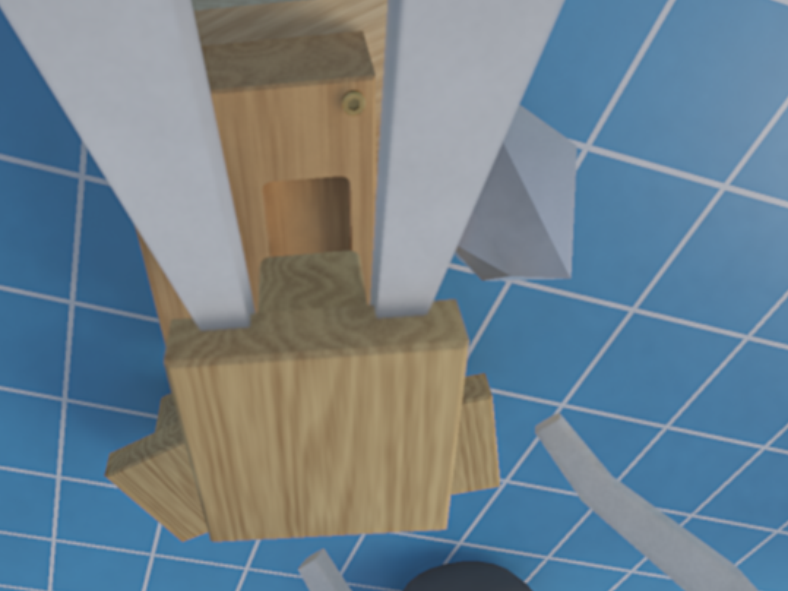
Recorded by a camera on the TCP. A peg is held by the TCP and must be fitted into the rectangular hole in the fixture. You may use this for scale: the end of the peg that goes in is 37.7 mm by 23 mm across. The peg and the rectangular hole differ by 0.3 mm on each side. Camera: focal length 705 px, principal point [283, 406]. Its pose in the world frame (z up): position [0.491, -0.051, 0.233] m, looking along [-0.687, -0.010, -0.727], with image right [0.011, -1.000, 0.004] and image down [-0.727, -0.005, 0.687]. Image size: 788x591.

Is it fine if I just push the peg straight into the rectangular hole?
Yes. It's lined up and straight, so push it straight in.
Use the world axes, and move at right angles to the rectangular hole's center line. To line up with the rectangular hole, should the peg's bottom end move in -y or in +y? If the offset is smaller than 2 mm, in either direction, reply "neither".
neither
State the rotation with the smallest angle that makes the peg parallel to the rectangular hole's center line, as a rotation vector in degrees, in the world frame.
[0, 0, 0]
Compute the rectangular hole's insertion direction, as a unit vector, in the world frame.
[0.00, 0.00, -1.00]
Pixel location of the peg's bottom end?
[314, 321]
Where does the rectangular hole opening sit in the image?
[310, 243]
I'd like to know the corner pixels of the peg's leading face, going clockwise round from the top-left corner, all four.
[258, 257], [360, 249], [362, 376], [274, 382]
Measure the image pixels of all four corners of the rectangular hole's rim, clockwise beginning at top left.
[260, 182], [350, 175], [353, 297], [274, 302]
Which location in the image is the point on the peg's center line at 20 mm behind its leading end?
[317, 374]
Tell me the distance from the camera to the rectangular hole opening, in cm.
20.4 cm
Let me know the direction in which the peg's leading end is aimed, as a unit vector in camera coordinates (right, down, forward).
[0.00, -0.69, 0.73]
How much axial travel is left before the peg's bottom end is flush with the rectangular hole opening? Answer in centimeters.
3.64 cm
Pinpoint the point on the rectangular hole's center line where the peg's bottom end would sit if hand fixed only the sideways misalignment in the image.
[314, 321]
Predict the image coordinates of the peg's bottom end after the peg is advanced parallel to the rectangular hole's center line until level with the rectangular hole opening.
[309, 243]
